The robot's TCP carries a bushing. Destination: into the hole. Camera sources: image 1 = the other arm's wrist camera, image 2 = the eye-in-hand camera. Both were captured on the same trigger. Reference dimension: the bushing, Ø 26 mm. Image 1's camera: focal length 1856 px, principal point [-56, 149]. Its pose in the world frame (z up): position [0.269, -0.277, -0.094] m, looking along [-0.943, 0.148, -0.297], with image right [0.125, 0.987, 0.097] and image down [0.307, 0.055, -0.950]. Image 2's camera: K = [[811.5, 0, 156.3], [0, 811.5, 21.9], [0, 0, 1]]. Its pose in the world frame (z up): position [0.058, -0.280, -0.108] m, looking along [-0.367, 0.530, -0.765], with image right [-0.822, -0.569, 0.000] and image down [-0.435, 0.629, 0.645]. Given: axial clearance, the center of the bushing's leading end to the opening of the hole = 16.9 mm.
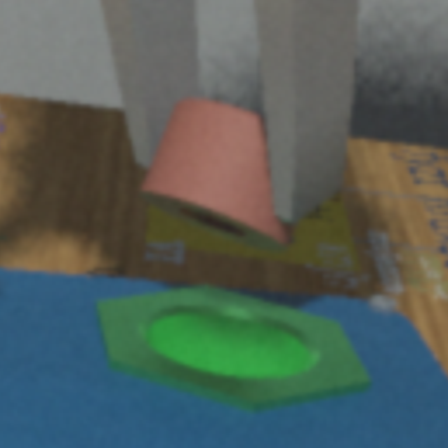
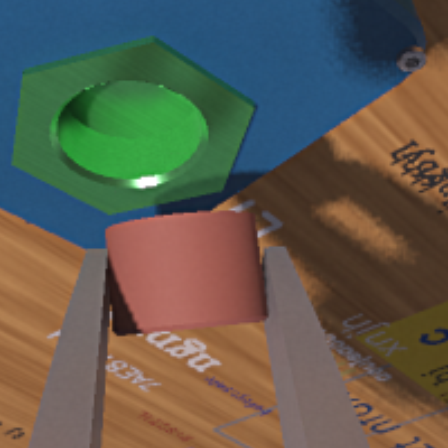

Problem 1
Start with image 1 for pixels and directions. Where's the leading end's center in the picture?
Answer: [212, 222]

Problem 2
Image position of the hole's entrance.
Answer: [228, 339]

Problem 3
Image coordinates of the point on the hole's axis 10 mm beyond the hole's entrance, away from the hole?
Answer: [237, 282]

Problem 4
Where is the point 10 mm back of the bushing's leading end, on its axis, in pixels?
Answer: [234, 166]

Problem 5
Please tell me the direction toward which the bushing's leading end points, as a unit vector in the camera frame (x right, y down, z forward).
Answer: [-0.38, 0.92, -0.13]

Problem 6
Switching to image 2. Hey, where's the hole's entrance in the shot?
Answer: [129, 137]

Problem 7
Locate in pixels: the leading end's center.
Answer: [180, 223]

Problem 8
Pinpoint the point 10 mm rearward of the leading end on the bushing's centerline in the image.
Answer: [186, 284]

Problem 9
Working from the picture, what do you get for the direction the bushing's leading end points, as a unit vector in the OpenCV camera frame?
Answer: [-0.09, -0.93, 0.35]

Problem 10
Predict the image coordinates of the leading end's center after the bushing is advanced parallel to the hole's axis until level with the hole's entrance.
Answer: [178, 148]

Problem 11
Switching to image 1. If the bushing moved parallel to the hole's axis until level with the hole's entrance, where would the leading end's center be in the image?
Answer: [198, 316]

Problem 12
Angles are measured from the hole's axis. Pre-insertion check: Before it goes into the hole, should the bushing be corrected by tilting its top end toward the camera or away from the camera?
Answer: Its top end should be tilted 27° toward the camera.

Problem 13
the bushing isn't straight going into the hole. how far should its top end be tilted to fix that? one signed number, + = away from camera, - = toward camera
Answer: -27°

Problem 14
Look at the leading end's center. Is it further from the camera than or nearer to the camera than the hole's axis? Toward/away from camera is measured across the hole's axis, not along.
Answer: Further

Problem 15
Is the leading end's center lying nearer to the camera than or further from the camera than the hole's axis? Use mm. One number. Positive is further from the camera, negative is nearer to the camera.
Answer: 8

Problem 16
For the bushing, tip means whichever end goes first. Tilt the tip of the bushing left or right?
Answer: Right

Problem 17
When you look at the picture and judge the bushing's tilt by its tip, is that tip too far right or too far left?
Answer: The tip is too far left.

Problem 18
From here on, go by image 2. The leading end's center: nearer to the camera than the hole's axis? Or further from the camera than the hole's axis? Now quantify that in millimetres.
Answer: 3 mm further

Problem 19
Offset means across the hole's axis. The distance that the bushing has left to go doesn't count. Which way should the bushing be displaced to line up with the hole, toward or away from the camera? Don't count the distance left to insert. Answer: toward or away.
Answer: toward
